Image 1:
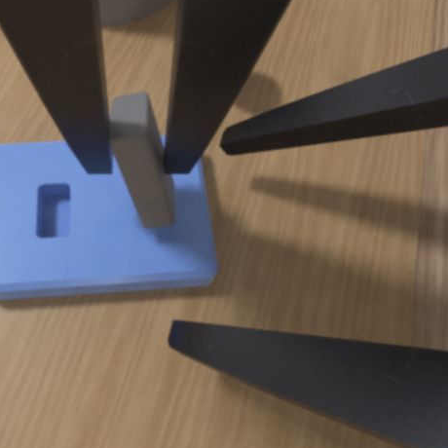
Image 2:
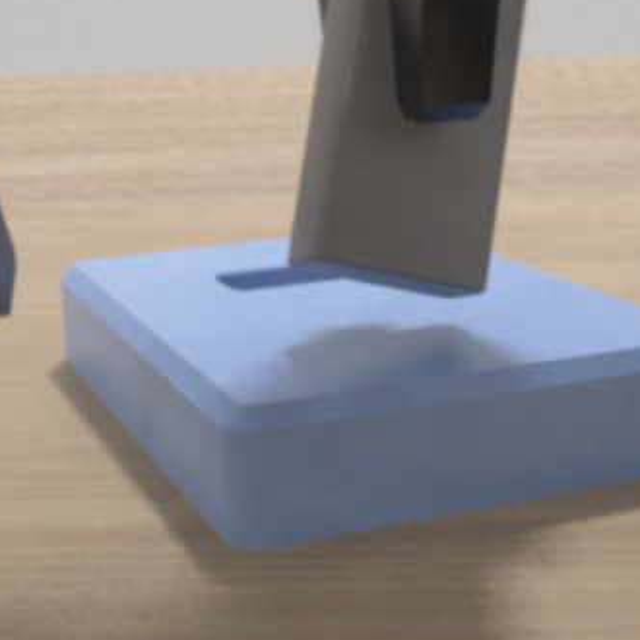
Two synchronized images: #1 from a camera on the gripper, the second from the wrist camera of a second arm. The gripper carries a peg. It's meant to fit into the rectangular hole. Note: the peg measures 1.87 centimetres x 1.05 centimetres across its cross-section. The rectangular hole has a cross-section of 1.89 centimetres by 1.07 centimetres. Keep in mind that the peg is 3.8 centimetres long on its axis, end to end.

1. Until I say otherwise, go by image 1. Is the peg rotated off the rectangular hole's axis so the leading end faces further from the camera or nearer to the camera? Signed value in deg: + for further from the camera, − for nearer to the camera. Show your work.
Leading end at (159, 204)
30 mm back along its center line: (135, 135)
If it were straight, that would be at (164, 158)
The difference has a component of 30.6 px further from the camera
At about 3.24 px/mm, that's 30.6 / 3.24 = 9.4 mm
Its rear end leans asin(9.4 / 30) = 18° that way, so its leading end points nearer to the camera
So: -18

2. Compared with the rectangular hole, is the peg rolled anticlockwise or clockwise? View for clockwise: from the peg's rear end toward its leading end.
Clockwise

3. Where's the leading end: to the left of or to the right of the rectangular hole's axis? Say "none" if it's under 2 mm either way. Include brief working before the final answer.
Leading end at (159, 204), rectangular hole at (53, 209)
Gap along the axis ≈ 5.9 mm
Pushed straight in, it lands at (158, 211)
Its miss has a component of 103.2 px to the right
Scale that way ≈ 3.05 px/mm
Offset = 103.2 / 3.05 = 33.8 mm
So: Right

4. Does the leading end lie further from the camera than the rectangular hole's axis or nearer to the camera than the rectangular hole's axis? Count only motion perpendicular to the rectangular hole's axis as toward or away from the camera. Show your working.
Image 1: leading end at (159, 204), rectangular hole at (53, 209)
Image 2: leading end at (384, 280), rectangular hole at (297, 274)
Let g be the gap along the axis, d the offset away from image 1's camera, and s the offset to the right in image 1
s ≈ 33.8 mm
In image 1 it looks -10.9 mm out along the axis: 0.42 g + 0.88 d - 0.24 s = -10.9
In image 2 it looks -1.1 mm out along the axis: 0.98 g + 0.09 d - 0.19 s = -1.1
Solving: g = 6.0 mm, d = -6.0 mm
So: Nearer

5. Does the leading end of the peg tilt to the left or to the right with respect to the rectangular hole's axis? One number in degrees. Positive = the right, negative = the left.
12

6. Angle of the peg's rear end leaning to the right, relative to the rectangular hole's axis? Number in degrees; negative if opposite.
-12

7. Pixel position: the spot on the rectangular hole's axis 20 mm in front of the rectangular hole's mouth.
(43, 182)

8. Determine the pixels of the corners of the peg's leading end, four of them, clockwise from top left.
(144, 185), (173, 181), (174, 225), (143, 228)

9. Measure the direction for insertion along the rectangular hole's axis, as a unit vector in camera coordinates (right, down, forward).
[-0.01, 0.50, 0.86]

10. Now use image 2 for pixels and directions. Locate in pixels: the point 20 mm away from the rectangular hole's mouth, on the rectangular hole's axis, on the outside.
(290, 111)

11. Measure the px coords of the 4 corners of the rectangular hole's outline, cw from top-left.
(210, 274), (352, 258), (386, 273), (237, 291)

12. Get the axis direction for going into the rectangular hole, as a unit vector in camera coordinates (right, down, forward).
[0.04, 0.98, 0.18]

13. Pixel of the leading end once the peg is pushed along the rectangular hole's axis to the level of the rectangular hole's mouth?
(386, 338)

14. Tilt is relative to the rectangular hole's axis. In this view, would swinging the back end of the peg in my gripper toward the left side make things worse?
No

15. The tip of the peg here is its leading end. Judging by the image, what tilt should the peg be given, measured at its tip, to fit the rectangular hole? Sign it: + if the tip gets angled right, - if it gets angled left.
11°

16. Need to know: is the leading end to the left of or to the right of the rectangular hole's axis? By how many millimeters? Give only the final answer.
Right, 9.6 mm

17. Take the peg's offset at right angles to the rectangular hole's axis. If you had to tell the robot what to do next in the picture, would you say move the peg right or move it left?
I'd say move it left.
